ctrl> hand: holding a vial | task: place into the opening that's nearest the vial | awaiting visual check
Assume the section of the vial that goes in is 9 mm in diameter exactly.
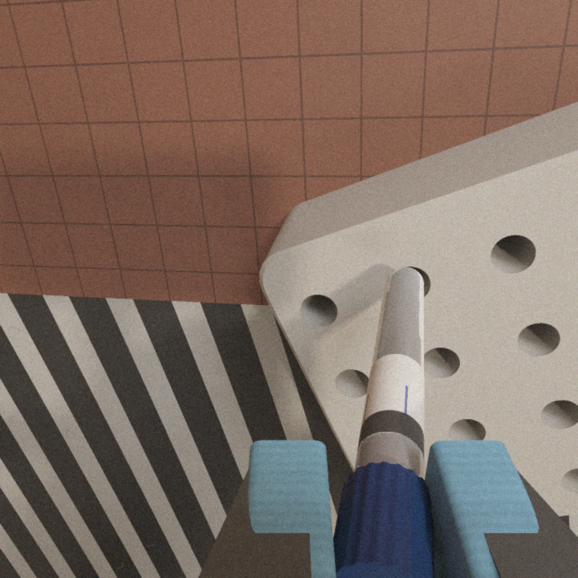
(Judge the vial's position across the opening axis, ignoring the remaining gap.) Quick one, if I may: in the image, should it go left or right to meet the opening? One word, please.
right
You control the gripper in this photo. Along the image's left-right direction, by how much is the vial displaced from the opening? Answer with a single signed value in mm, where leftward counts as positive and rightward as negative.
+1 mm
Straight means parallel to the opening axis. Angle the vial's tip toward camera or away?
toward
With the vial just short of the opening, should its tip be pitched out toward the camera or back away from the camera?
Out toward the camera
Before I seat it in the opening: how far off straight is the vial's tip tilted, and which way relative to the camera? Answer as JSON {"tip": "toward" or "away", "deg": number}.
{"tip": "away", "deg": 5}
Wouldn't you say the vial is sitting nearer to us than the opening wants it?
Yes
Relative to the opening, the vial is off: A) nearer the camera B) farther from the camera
A
